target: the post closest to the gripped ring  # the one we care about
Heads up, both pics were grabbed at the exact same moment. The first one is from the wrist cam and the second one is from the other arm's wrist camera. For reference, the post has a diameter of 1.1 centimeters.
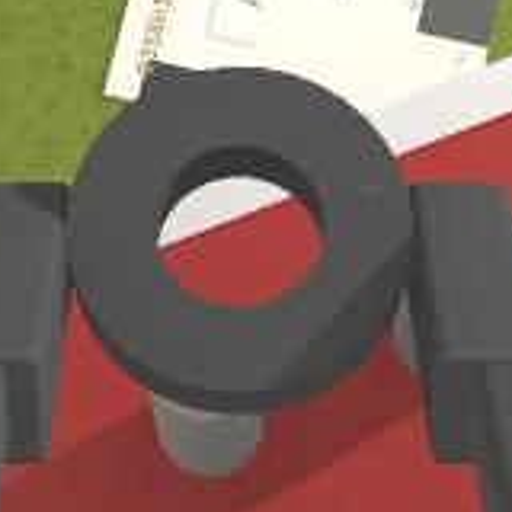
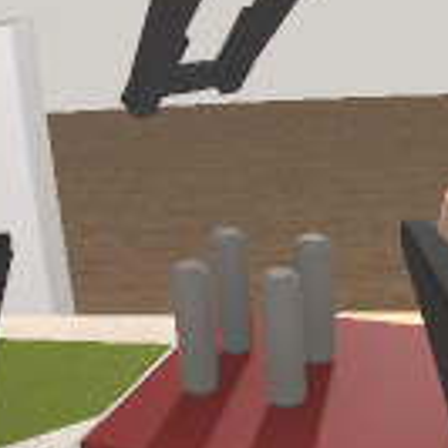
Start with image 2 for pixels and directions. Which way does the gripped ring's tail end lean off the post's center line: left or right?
left

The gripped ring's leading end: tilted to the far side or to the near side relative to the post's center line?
near side

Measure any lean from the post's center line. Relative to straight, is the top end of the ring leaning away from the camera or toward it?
It leans 5 degrees away from the camera.

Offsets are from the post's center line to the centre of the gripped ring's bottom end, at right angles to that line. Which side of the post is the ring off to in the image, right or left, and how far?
Right, 4.3 mm

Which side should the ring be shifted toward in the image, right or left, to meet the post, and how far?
Left, 4.3 mm

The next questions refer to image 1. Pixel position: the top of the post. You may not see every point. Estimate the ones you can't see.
(202, 355)

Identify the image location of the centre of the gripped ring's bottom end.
(239, 254)

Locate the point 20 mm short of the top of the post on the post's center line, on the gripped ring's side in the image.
(197, 308)

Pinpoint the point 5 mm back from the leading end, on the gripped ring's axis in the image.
(239, 229)

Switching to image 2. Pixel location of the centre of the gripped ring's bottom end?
(186, 88)

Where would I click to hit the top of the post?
(187, 264)

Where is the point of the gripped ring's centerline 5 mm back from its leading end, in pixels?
(183, 70)

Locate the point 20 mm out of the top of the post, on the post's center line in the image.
(180, 196)

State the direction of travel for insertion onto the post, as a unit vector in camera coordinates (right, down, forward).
[0.09, 0.94, 0.33]

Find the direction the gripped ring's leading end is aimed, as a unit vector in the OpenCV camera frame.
[0.16, 0.96, 0.24]

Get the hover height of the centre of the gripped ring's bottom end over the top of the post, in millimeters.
49.4 mm

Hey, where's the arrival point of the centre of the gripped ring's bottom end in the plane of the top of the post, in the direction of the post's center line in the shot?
(203, 262)

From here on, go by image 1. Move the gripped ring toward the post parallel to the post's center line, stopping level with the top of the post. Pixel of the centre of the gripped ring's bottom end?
(242, 382)
